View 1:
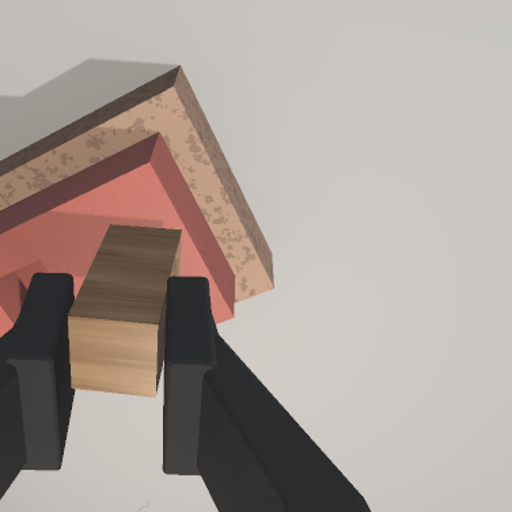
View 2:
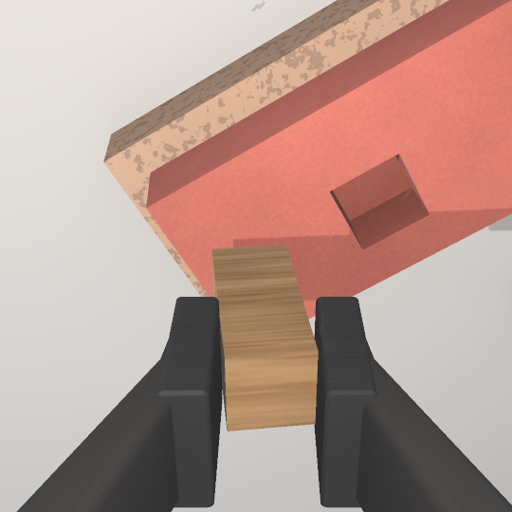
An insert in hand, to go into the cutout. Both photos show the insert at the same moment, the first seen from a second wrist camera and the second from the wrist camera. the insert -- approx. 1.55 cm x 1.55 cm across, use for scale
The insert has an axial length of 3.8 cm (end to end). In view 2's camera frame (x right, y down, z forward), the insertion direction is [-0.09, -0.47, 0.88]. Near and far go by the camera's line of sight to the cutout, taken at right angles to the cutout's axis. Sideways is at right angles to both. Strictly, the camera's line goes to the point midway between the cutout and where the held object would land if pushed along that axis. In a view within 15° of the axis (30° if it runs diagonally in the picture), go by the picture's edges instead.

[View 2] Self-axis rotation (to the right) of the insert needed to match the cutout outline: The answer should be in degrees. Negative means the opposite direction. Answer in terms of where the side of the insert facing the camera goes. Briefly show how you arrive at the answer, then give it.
Across its tip, its midline runs from [212, 281] to [285, 276]
Matched to the cutout, that would run from [218, 296] to [281, 261]
So it's rolled about 29° to the right
So: -29
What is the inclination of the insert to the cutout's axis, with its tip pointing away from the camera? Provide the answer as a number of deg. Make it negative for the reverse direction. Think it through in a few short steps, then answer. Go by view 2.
If it were straight, the insert would be seen about 30° from end-on
It's seen about 31° from end-on
Its rear end leans 31 - 30 = 1° further from the camera, so its tip points nearer to the camera
So: -1
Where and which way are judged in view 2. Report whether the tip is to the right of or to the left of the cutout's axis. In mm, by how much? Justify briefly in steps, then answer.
Tip at [249, 278], cutout at [380, 203]
Gap along the axis ≈ 3.6 mm
Pushed straight in, it lands at [248, 270]
Its miss has a component of 146.5 px to the left
Scale that way ≈ 4.71 px/mm
Offset = 146.5 / 4.71 = 31.1 mm
So: 31.1 mm left
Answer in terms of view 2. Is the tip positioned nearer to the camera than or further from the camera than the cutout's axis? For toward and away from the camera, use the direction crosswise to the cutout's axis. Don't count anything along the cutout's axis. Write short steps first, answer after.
View 2: tip at [249, 278], cutout at [380, 203]
View 1: tip at [145, 259], cutout at [30, 298]
Let g be the gap along the axis, d the offset away from view 2's camera, and s the offset to the right in view 2
s ≈ -31.1 mm
In view 2 it looks 0.7 mm out along the axis: 0.46 g + 0.87 d + 0.19 s = 0.7
In view 1 it looks -18.8 mm out along the axis: 0.58 g - 0.59 d + 0.56 s = -18.8
Solving: g = 3.5 mm, d = 5.8 mm
So: Further
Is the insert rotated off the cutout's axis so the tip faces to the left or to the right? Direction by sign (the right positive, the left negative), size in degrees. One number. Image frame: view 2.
-1
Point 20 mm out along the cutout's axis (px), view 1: [6, 347]
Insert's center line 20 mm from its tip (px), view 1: [129, 306]
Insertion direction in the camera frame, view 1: [0.13, -0.56, 0.82]
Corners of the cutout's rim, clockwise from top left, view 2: [329, 191], [399, 153], [429, 214], [362, 250]
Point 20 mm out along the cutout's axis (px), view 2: [404, 246]
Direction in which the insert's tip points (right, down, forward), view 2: [-0.12, -0.49, 0.87]
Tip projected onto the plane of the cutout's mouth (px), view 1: [147, 251]
